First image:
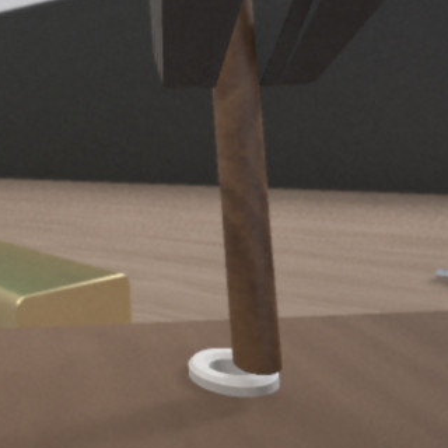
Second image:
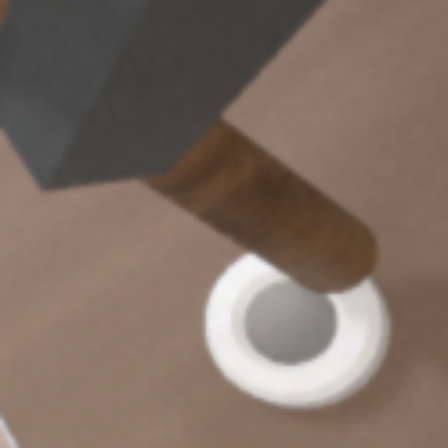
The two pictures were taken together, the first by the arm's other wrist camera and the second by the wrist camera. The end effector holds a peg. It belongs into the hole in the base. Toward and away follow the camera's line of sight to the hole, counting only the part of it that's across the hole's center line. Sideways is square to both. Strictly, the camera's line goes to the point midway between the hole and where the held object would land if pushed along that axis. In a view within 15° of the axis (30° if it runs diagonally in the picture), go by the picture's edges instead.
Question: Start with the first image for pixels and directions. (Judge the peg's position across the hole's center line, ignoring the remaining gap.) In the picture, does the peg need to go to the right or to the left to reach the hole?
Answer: It needs to go to the left.
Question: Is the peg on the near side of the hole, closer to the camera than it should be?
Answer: Yes
